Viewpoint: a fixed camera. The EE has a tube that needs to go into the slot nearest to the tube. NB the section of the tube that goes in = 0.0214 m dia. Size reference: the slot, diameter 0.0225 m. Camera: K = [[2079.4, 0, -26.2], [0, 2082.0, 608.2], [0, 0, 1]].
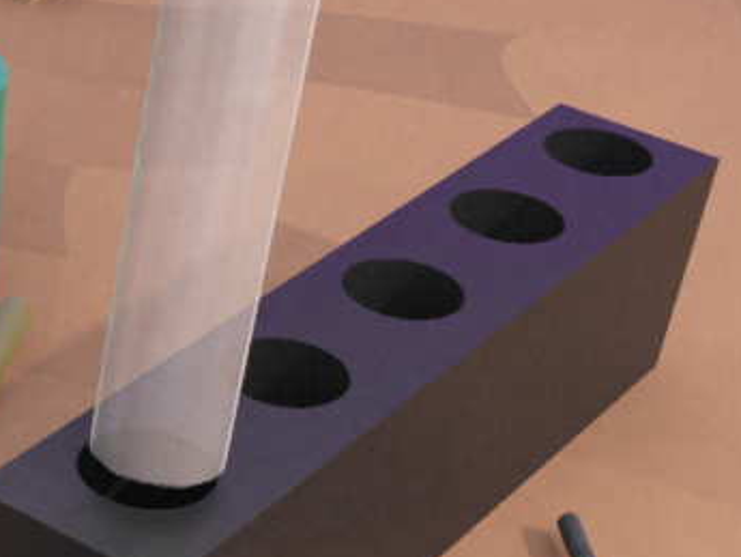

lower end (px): (156, 457)
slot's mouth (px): (147, 468)
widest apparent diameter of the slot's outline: 142 px
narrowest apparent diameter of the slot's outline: 79 px
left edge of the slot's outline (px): (76, 459)
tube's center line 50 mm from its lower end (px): (213, 148)
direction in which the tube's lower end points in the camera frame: [-0.12, 0.85, 0.52]
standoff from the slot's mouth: 2.6 mm
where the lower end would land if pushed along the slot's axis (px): (154, 471)
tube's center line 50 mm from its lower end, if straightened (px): (197, 163)

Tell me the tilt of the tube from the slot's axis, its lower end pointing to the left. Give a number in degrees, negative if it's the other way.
+2.2

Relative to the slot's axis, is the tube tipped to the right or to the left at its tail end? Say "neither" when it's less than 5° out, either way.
neither

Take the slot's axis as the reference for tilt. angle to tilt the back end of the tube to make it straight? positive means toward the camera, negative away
+7.1°

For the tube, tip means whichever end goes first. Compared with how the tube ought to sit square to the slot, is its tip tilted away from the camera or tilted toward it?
Toward it
